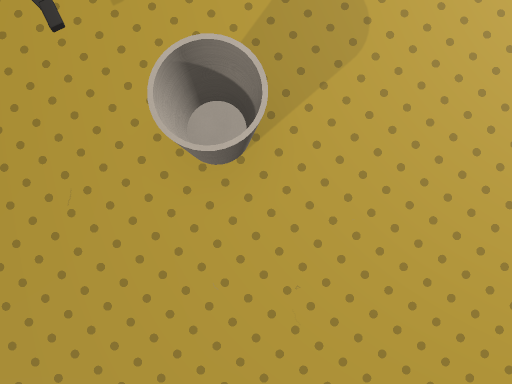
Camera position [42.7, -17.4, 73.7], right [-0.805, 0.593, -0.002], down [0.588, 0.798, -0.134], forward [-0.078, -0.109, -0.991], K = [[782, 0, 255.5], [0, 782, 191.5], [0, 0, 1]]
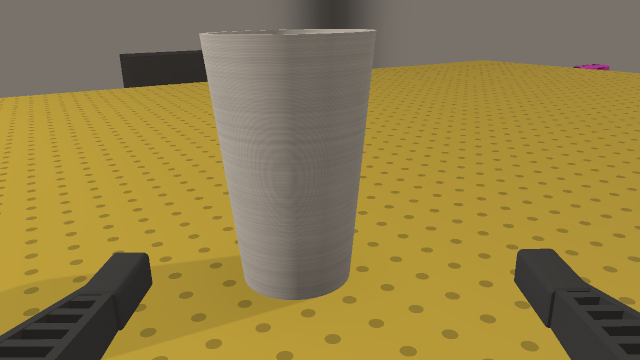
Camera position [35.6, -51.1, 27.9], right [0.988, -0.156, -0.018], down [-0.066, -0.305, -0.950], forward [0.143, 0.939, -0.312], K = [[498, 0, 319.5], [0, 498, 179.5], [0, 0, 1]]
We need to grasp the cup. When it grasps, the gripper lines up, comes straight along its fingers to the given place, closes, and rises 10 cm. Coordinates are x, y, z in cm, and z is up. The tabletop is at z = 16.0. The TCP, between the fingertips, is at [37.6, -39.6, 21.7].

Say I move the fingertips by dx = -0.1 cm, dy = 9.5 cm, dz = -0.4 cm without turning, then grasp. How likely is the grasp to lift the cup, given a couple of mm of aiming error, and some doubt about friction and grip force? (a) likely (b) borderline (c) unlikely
a

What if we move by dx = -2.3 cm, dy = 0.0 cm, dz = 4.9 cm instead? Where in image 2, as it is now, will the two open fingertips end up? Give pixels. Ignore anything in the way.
[19, 86] and [441, 79]

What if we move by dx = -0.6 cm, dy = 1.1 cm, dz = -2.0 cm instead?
[146, 313] and [469, 311]
